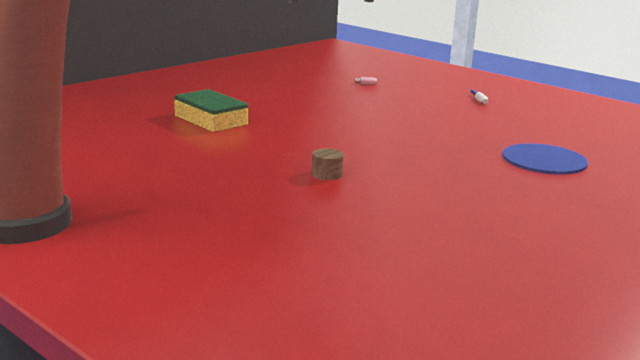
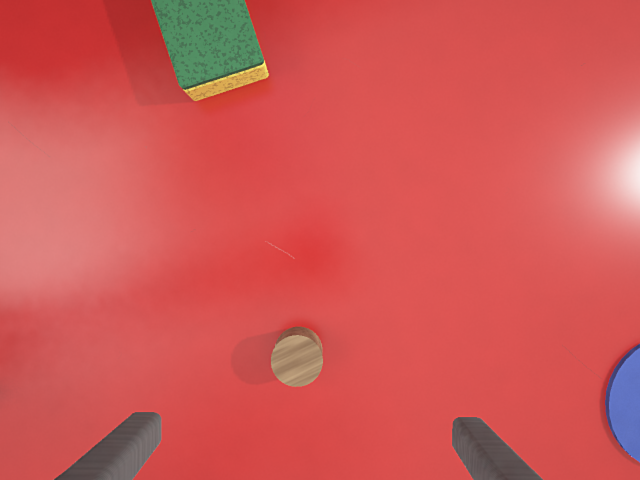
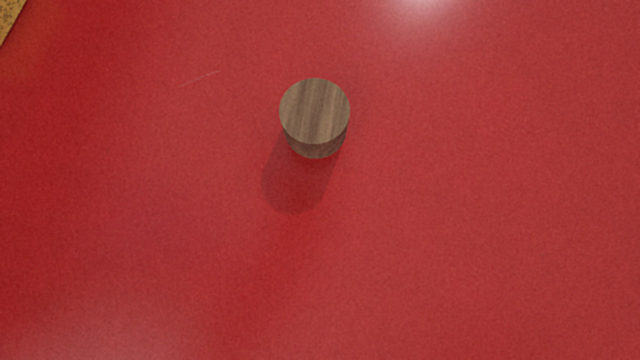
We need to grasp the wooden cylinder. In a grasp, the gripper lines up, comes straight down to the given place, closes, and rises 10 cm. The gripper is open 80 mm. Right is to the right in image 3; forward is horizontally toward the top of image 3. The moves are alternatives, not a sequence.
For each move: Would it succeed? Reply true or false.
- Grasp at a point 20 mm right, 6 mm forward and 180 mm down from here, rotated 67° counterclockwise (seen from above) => false
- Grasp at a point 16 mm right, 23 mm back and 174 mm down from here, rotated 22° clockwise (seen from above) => true
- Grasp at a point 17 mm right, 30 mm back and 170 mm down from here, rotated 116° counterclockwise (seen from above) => true
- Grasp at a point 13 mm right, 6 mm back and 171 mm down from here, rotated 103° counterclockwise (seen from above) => false
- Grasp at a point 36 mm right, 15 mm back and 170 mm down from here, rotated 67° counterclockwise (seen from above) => false
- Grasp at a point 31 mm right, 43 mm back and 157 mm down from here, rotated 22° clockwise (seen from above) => false
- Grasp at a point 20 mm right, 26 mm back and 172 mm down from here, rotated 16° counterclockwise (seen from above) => true
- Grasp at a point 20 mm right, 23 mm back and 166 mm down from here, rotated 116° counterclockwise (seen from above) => true
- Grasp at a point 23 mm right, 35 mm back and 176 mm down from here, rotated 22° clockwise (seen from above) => true
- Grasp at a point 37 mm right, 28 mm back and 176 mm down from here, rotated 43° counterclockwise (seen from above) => false
